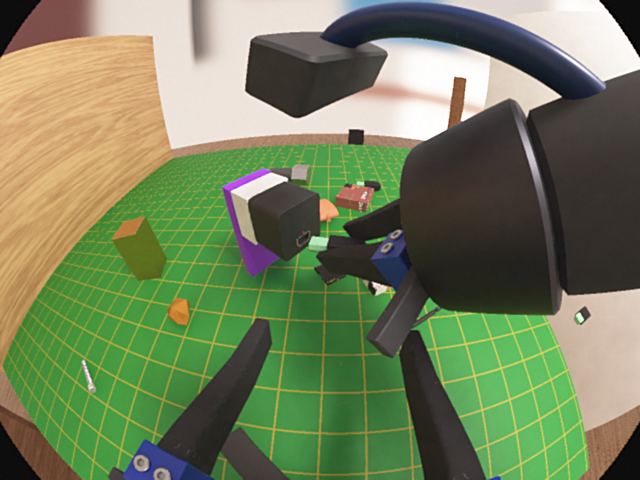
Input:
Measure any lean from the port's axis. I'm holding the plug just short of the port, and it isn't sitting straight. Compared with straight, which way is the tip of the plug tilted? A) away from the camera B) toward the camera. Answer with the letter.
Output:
B
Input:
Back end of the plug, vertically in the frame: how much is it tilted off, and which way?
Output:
22°, up
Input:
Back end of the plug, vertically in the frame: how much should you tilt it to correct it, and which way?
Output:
22°, down
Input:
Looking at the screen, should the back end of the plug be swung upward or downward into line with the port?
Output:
downward
